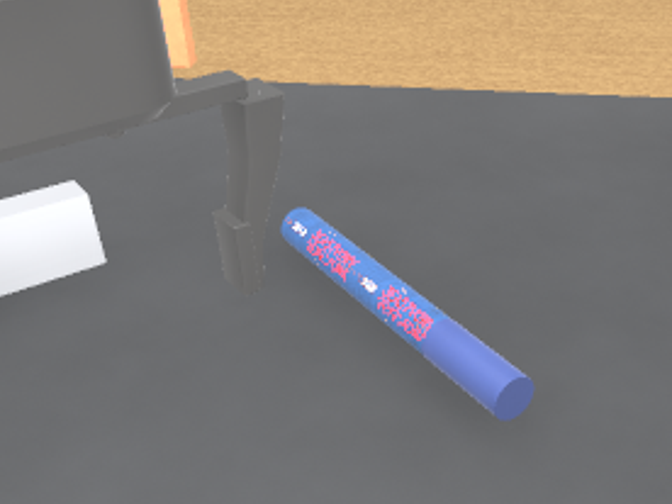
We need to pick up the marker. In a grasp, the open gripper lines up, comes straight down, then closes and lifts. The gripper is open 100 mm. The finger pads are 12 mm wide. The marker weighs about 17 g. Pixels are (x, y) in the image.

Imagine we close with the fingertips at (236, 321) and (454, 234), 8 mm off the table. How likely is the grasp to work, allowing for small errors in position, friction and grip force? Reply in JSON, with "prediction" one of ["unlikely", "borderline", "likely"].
{"prediction": "likely"}
